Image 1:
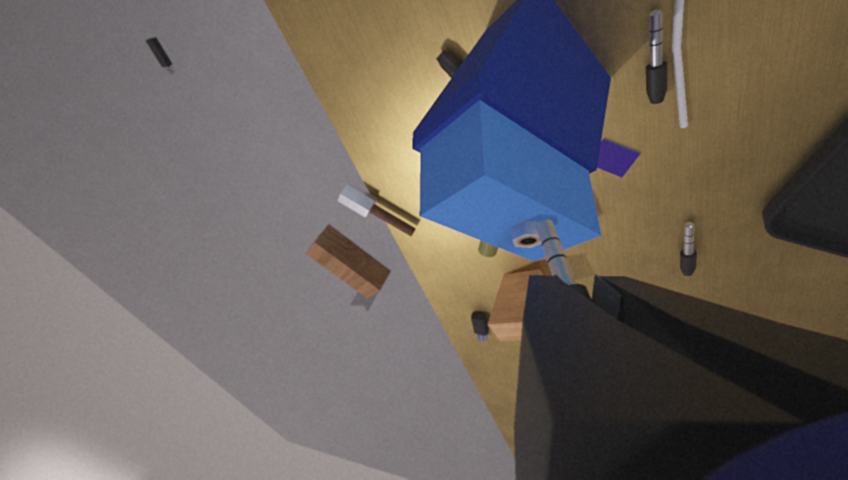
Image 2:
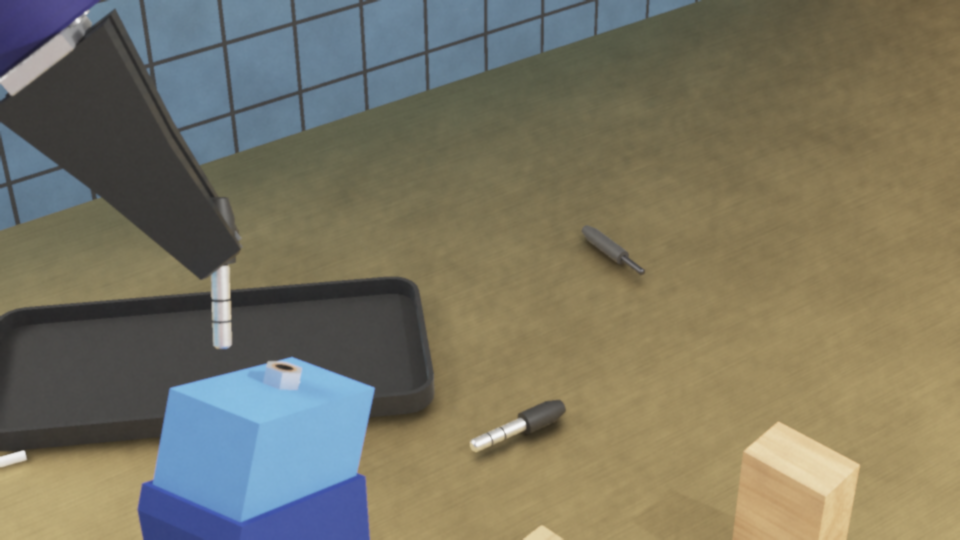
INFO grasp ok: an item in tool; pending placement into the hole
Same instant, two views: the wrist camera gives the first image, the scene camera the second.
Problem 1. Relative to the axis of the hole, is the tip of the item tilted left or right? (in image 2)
Right
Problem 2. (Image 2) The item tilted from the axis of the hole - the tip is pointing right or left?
Right
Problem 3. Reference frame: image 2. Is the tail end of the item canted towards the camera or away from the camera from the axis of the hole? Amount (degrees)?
Away, 6°
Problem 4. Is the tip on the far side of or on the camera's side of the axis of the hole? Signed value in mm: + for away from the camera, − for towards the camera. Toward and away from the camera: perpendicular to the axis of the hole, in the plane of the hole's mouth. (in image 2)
-2.2
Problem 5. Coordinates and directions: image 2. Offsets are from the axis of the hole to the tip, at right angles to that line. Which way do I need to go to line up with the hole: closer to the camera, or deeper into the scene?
Deeper into the scene.
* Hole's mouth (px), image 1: x=528, y=241
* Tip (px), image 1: x=543, y=223
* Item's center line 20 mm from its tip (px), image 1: x=560, y=267
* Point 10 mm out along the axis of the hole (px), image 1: x=530, y=262
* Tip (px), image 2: x=222, y=347
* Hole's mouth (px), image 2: x=284, y=367
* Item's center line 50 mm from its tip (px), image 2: x=218, y=205
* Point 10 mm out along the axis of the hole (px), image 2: x=289, y=340
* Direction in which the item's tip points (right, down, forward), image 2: [0.01, 0.99, 0.13]
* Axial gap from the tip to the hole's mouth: 3.8 mm
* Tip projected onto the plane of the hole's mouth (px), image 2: x=220, y=357
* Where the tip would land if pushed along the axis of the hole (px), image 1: x=542, y=214
